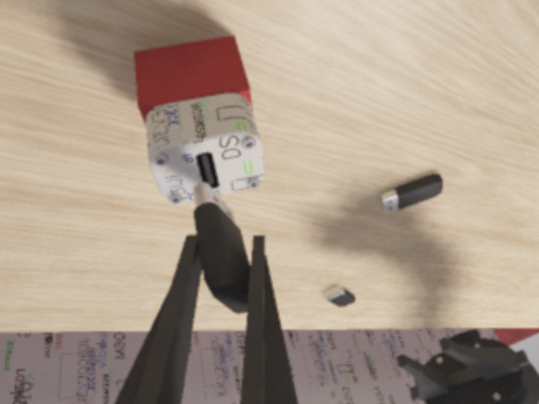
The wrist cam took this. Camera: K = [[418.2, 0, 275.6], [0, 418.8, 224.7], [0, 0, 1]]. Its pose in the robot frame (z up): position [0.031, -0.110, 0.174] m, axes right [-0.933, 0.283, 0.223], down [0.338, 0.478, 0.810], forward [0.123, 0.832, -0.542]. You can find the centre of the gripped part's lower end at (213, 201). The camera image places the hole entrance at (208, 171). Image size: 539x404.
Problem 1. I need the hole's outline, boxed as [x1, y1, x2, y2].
[194, 150, 220, 190]
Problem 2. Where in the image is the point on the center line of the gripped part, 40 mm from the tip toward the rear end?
(230, 280)
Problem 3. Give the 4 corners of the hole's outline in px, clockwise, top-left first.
(194, 154), (212, 150), (220, 187), (204, 190)
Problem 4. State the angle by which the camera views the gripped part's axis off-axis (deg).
44°
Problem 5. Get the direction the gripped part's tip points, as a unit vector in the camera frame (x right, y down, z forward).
[-0.24, -0.71, 0.66]
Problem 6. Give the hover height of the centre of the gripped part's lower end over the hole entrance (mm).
13.2 mm
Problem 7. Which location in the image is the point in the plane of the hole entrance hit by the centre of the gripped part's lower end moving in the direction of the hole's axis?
(208, 176)
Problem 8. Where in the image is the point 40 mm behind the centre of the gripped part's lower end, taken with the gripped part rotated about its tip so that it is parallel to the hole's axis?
(229, 290)
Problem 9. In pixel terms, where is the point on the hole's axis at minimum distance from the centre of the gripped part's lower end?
(212, 196)
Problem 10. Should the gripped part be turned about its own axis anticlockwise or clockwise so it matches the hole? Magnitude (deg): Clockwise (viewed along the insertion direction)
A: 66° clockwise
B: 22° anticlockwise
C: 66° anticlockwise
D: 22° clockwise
D
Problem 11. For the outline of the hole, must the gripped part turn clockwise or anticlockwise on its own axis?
clockwise
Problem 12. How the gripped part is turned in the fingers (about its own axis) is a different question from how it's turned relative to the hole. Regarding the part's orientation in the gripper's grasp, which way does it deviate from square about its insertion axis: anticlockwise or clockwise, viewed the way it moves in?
Anticlockwise
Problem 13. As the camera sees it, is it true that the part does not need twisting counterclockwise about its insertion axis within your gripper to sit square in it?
Yes
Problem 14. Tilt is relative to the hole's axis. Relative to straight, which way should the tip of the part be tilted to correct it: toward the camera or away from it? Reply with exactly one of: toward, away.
toward
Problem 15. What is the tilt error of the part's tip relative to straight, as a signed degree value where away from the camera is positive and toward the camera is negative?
+9°
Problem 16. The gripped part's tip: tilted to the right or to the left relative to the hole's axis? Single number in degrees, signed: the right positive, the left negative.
-1
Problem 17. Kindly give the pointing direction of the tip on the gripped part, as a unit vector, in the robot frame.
[0.07, 0.14, -0.99]
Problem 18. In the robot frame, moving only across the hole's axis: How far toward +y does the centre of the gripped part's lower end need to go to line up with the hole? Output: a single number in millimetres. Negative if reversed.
-3.0
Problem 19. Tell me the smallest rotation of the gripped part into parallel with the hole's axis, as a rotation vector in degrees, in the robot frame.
[-8, 4, 0]
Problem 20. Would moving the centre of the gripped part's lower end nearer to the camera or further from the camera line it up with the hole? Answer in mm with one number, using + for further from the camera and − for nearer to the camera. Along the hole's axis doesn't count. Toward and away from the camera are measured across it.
-3.2
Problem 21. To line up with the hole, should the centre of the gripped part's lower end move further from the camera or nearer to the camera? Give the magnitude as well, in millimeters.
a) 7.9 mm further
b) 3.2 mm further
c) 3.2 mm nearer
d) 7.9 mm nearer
c
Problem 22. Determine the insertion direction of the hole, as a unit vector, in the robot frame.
[0.00, 0.00, -1.00]
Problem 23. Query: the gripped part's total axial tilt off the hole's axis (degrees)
9°
